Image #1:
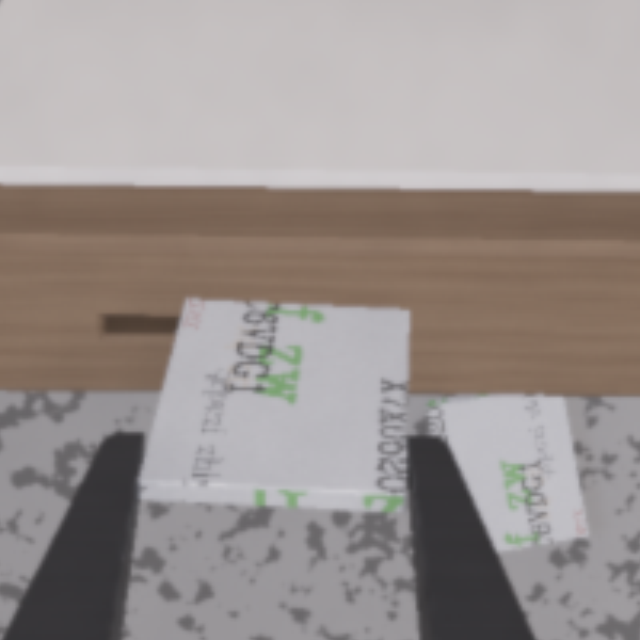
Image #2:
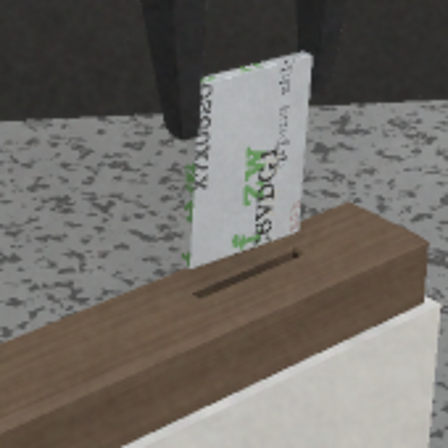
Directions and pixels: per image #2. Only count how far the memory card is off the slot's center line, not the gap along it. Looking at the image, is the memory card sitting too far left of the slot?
Yes
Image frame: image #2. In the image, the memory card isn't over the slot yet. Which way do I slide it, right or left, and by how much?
Right, 1.3 mm
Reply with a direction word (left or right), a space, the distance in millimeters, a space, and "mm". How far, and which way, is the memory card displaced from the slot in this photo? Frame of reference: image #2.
left 1.3 mm
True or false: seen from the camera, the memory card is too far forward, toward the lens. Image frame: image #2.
True
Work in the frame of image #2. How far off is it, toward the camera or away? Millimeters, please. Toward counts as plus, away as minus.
+14.1 mm
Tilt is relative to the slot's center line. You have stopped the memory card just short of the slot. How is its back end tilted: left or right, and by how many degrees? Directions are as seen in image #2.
Right, 2°
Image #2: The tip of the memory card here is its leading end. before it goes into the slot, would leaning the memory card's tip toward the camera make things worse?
yes
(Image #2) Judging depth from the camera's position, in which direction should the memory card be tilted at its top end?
Toward the camera's position
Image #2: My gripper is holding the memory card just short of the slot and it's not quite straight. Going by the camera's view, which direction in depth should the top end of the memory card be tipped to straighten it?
Toward the camera
